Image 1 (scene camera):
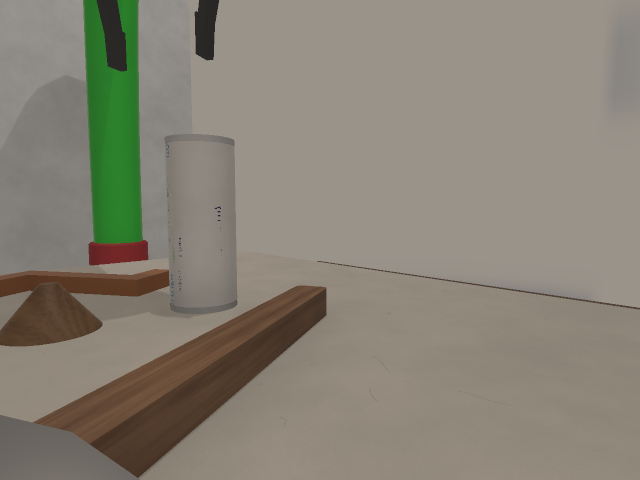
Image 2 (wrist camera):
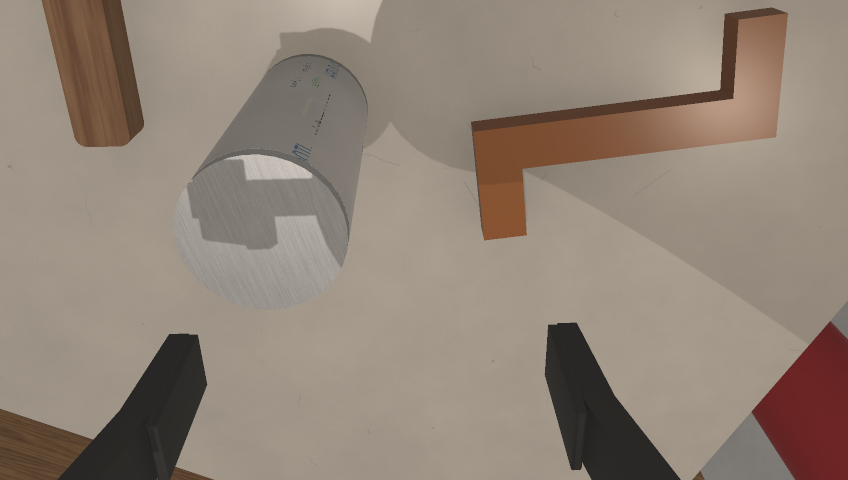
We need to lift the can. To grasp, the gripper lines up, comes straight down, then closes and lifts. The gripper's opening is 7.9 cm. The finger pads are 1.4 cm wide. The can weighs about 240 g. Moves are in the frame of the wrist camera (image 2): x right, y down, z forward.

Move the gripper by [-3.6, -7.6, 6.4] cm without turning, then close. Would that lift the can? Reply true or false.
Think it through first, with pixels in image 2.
Open fingertips: [149, 86] and [398, 80]
Their height above the table: 10.5 cm
Way in: clear.
Between the pads: nothing. They close 0.6 cm to the side of it.
Answer: false

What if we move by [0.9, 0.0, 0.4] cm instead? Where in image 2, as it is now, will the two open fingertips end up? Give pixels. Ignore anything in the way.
[246, 356] and [580, 346]

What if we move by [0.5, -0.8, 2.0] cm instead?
[247, 314] and [552, 305]

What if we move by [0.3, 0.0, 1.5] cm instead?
[235, 349] and [549, 340]

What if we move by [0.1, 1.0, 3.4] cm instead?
[242, 374] and [527, 366]
